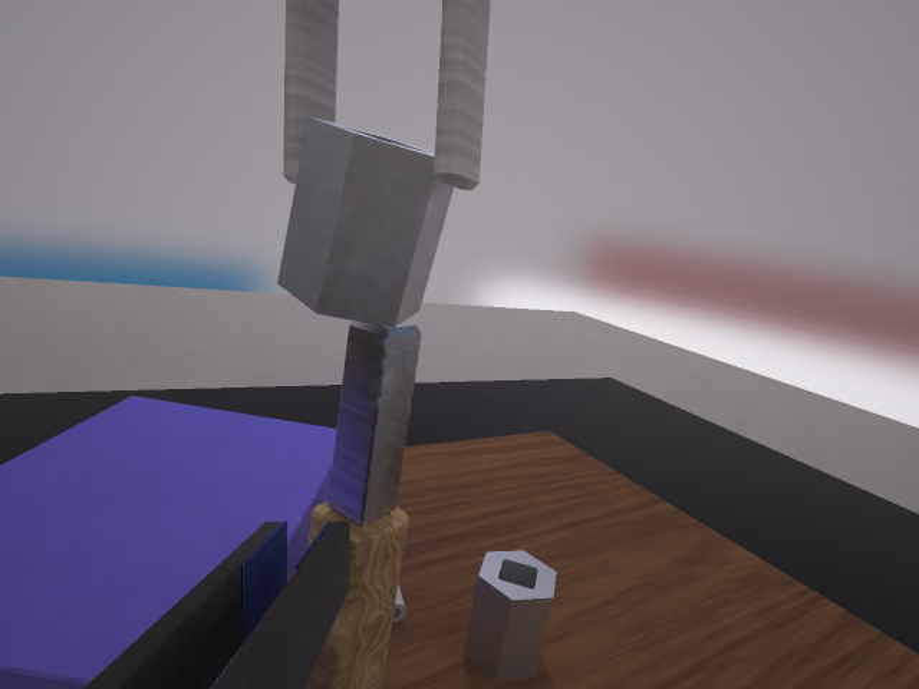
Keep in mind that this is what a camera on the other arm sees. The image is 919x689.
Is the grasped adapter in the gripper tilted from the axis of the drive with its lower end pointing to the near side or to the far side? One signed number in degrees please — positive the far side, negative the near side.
7

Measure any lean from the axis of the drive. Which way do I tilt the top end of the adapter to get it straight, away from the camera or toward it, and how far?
Away from the camera, 7 degrees

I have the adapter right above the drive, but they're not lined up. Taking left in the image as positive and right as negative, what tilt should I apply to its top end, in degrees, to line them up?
6°

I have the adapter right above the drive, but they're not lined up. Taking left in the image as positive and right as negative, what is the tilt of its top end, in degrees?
-6°

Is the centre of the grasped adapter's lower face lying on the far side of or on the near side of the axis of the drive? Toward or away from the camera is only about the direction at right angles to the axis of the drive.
near side

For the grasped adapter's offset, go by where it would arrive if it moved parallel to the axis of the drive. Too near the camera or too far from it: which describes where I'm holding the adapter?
Too near the camera.

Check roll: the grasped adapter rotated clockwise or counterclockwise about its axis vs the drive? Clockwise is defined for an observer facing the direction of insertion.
clockwise

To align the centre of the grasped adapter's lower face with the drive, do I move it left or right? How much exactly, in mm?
right, 9 mm

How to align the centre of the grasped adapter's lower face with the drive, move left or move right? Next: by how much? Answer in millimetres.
right, 9 mm

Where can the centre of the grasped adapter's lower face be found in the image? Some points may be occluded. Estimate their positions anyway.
(351,299)

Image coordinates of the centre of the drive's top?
(386,322)

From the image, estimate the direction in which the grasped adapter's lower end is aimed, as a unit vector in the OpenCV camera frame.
[-0.28, 0.90, 0.33]

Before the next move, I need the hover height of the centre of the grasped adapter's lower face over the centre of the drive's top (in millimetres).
6 mm

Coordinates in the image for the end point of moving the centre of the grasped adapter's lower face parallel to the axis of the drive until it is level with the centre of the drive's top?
(347,325)
